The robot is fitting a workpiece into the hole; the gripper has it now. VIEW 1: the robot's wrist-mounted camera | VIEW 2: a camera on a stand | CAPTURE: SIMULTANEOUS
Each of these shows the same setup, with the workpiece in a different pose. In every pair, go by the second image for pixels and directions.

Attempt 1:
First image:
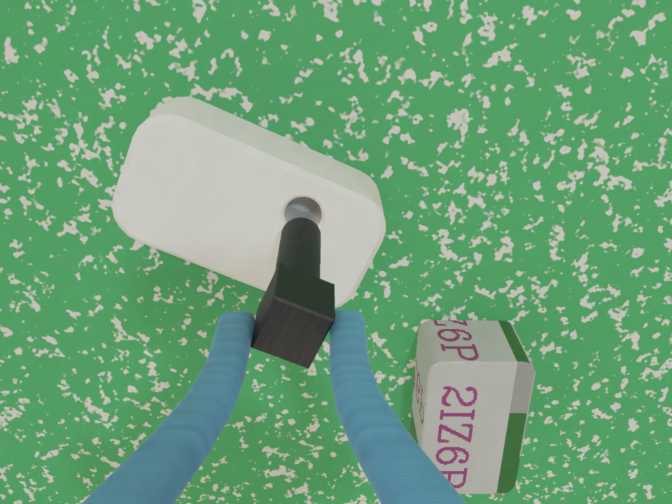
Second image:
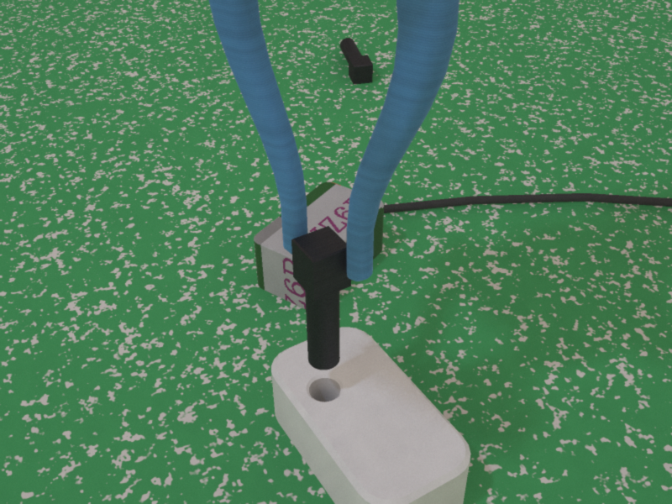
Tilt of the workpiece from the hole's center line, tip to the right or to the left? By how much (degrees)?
0°
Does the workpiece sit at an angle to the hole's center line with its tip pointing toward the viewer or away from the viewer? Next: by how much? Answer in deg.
0°
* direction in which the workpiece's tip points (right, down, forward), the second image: [0.01, 0.79, 0.62]
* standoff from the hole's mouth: 15 mm

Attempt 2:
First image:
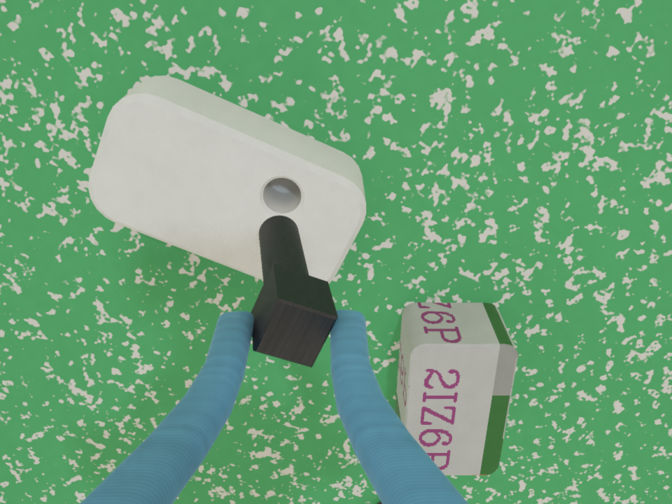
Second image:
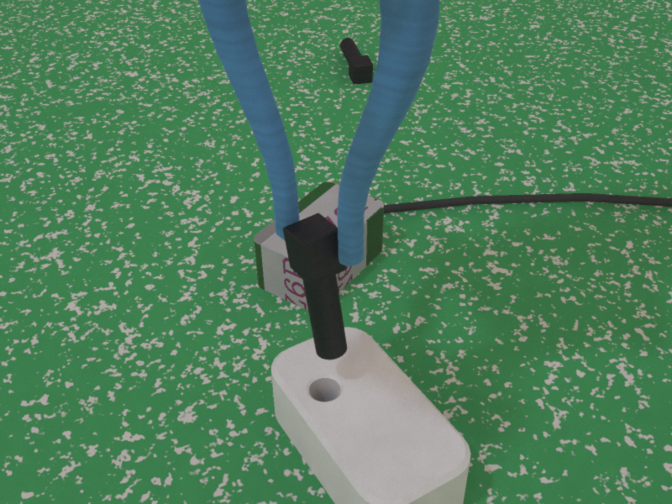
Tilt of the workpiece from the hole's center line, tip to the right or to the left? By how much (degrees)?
7° right
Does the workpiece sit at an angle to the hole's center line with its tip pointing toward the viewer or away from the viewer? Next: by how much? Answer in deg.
4° toward
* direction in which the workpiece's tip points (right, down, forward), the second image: [0.12, 0.82, 0.56]
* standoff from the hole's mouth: 15 mm

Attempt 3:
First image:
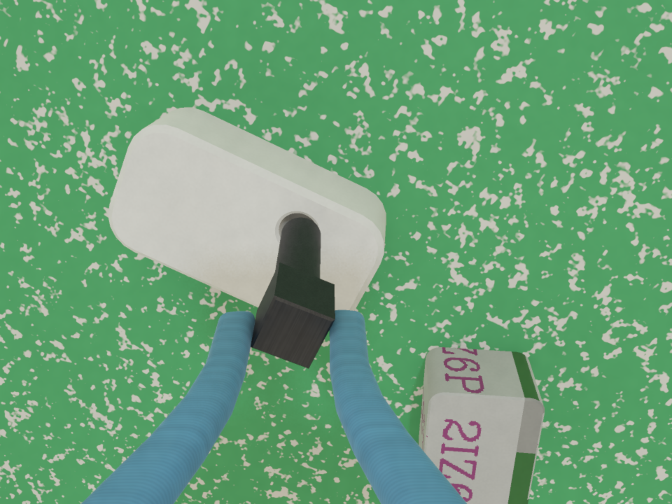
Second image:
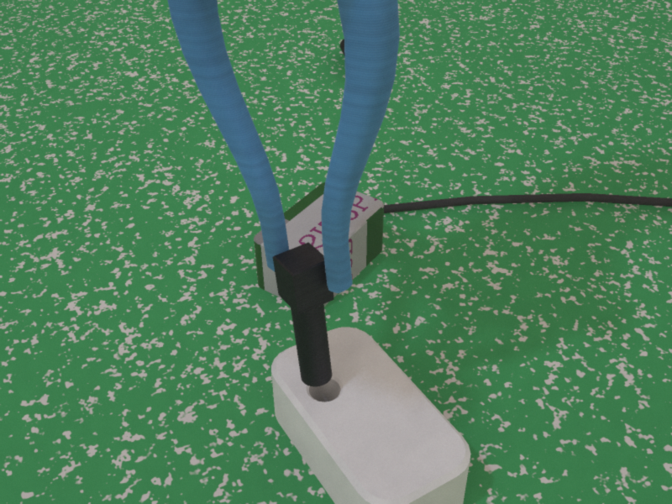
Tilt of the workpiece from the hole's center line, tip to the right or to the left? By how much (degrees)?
4° right
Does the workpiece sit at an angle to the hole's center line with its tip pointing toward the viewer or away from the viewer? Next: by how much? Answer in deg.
5° toward
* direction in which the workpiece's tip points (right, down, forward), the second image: [0.08, 0.83, 0.55]
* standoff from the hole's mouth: 7 mm

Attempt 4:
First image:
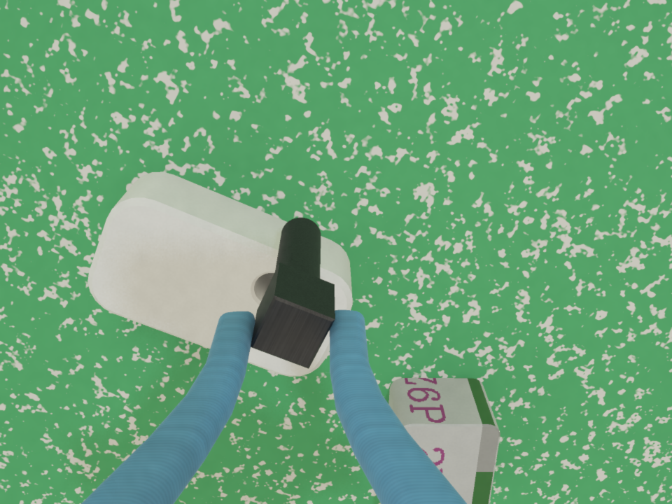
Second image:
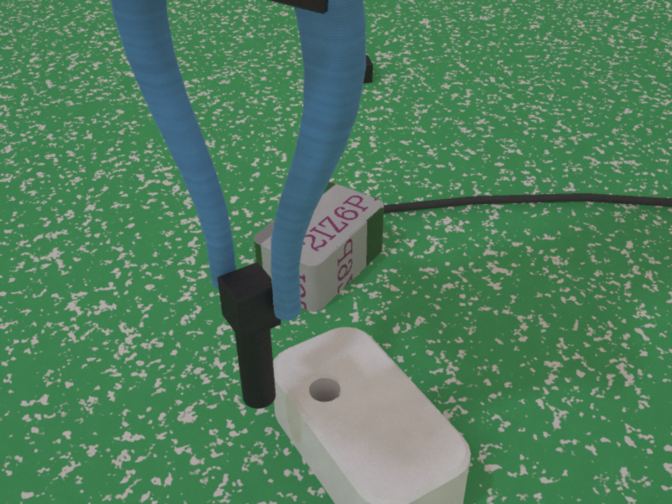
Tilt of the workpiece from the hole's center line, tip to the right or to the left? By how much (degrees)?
0°
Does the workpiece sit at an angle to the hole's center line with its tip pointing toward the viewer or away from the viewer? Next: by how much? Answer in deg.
0°
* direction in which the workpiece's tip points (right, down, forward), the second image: [0.01, 0.79, 0.62]
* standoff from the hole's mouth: 12 mm

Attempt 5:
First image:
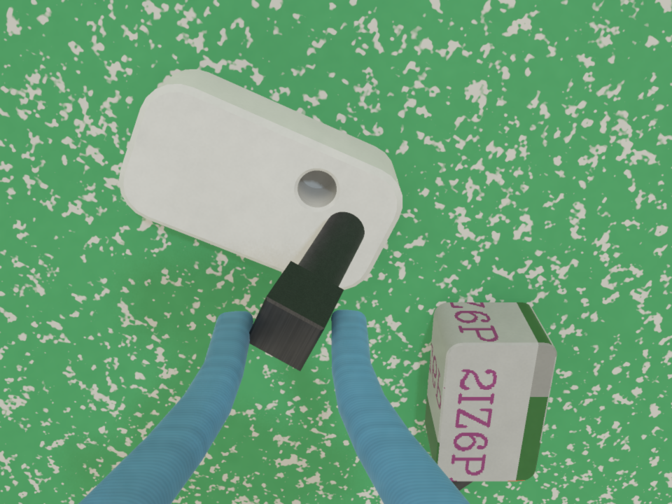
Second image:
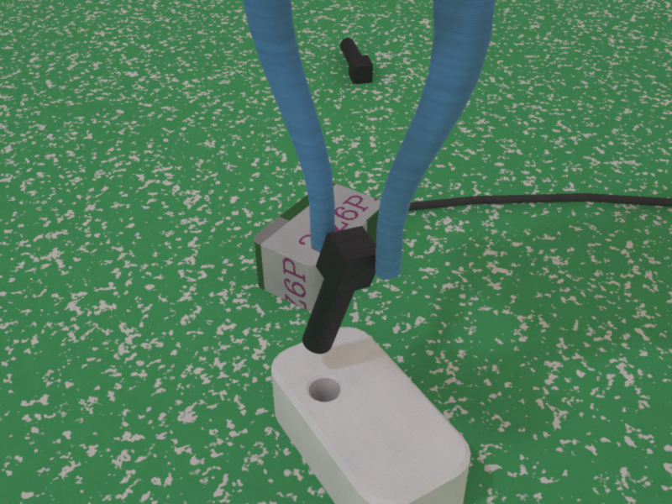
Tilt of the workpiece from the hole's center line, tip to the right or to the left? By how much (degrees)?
15° left
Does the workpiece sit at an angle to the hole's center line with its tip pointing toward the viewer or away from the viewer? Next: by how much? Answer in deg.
7° away
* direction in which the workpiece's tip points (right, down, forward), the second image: [-0.26, 0.69, 0.68]
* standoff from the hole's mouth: 13 mm
